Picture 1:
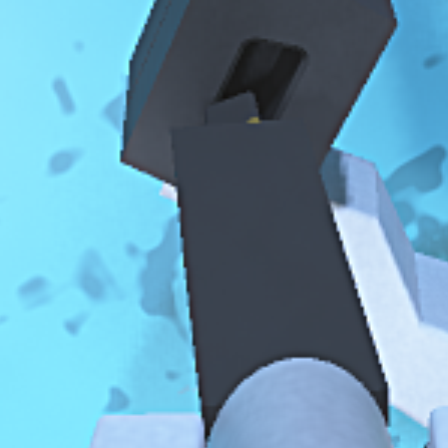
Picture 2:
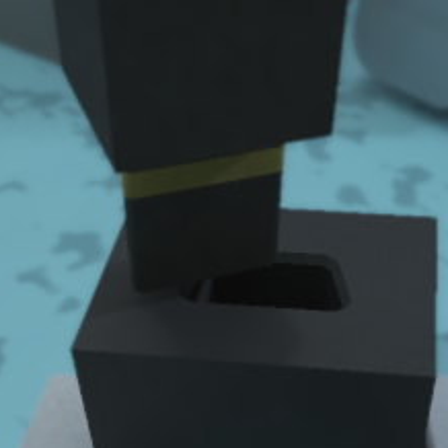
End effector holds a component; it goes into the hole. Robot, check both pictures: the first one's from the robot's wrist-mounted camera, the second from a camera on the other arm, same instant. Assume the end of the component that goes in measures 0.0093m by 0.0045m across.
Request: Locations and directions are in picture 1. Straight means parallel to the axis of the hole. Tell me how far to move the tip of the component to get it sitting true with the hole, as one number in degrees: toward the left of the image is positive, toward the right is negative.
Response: -4°
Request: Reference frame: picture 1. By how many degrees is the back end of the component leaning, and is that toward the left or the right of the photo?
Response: 4°, toward the right.
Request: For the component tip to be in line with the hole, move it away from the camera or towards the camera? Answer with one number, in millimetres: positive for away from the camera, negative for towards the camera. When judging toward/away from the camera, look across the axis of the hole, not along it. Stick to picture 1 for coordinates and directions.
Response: -3.9
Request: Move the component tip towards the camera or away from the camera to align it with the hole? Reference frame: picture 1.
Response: towards
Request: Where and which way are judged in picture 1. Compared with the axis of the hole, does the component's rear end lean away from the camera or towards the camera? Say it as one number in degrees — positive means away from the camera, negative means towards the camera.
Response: -2
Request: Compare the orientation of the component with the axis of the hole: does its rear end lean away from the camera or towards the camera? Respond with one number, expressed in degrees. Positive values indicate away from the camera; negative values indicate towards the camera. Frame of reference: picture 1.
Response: -2
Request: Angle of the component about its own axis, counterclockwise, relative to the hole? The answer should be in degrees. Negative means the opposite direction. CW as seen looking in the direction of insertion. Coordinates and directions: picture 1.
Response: 29
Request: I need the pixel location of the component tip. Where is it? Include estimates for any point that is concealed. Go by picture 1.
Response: (231, 146)
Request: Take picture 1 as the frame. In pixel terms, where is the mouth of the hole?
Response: (254, 95)
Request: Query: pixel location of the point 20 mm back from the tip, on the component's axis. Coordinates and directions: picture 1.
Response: (252, 250)
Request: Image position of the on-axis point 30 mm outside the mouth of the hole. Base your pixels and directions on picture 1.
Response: (267, 273)
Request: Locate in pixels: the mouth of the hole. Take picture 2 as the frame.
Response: (267, 278)
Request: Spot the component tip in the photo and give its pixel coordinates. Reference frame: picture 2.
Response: (196, 258)
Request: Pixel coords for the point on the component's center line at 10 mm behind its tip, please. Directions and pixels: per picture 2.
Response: (193, 100)
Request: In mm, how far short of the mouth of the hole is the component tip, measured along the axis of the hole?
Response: 1.0 mm
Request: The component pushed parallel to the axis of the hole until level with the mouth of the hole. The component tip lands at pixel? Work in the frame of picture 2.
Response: (197, 272)
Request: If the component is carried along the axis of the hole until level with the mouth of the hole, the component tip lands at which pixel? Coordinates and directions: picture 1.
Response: (231, 141)
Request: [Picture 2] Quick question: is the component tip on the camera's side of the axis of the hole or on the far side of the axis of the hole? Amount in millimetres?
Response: 0.9 mm to the far side
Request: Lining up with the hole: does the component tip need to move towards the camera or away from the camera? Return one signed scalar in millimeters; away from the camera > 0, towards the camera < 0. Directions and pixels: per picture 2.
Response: -0.9
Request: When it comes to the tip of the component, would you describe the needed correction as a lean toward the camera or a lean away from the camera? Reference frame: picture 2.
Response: Toward
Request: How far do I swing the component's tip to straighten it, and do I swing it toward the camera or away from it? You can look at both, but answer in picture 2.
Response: 3°, toward the camera
